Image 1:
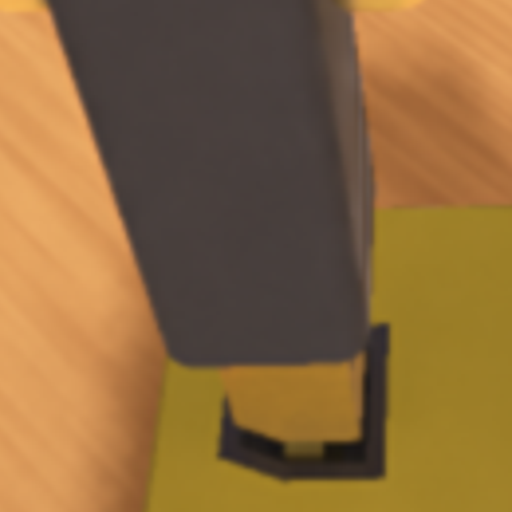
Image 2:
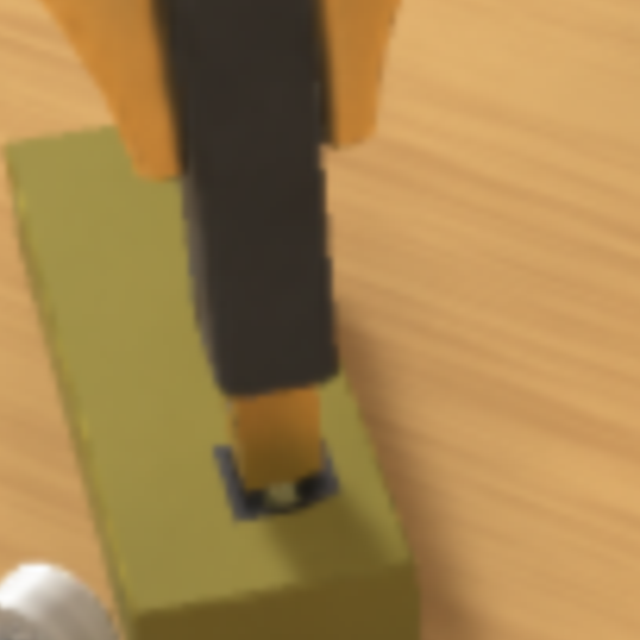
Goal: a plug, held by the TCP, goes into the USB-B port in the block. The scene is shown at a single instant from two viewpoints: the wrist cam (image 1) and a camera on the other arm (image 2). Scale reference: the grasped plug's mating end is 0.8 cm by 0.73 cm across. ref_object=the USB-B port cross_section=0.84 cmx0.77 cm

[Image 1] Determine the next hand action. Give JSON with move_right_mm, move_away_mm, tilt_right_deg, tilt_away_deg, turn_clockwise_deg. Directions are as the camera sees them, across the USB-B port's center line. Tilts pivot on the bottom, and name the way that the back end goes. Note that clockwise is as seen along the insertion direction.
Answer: {"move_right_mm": 0.0, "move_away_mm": 0.0, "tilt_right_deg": 0, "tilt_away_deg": 0, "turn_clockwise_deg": 0}
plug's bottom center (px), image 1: [301, 382]
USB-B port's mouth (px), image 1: [305, 400]
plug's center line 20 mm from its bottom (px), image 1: [254, 172]
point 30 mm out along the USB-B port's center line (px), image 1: [230, 63]
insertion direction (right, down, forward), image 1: [0.03, 0.65, 0.76]
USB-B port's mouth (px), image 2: [278, 474]
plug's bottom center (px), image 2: [276, 457]
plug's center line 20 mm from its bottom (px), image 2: [259, 272]
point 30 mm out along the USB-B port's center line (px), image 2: [251, 193]
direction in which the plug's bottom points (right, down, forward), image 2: [-0.01, 0.69, 0.72]
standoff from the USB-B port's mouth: 2.0 mm
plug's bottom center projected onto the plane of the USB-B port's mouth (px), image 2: [278, 475]
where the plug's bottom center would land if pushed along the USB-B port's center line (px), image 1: [305, 400]
